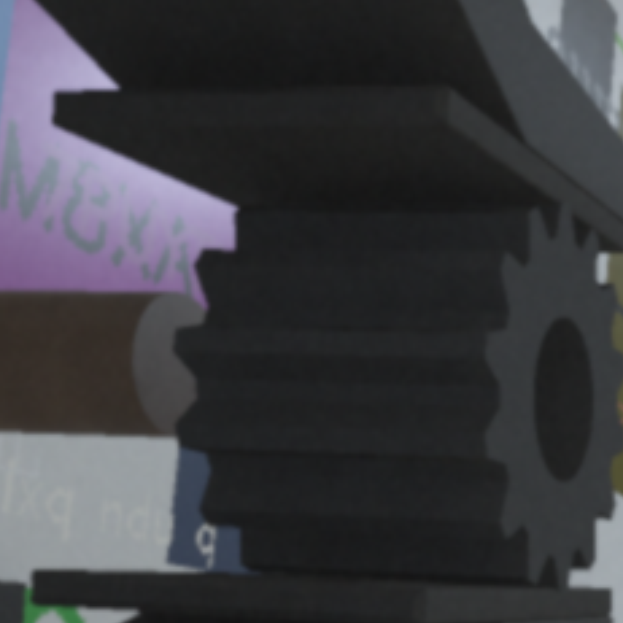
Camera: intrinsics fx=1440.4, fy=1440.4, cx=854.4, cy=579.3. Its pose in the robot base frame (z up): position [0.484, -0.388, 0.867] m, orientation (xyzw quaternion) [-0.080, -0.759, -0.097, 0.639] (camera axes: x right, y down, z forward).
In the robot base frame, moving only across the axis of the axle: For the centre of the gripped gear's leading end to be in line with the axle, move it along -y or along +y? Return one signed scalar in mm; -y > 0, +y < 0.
1
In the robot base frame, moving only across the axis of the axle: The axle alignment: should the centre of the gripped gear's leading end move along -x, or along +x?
-x
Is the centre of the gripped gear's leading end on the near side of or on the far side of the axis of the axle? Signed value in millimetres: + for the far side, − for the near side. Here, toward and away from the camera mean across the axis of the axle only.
-1
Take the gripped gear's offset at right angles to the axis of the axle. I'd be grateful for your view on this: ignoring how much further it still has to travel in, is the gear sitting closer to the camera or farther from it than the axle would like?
closer
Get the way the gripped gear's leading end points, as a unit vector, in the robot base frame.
[0.00, 0.00, -1.00]
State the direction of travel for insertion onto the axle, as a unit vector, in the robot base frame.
[0.00, 0.00, -1.00]
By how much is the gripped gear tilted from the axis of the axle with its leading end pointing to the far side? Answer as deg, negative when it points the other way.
0
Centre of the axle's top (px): (180, 365)
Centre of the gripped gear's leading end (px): (289, 393)
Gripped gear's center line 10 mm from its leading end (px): (433, 396)
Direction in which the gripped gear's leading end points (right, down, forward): [-0.99, -0.05, 0.16]
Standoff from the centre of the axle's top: 9 mm
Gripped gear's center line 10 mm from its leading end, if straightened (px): (433, 396)
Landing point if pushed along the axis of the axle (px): (168, 389)
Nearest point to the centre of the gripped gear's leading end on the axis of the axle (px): (301, 368)
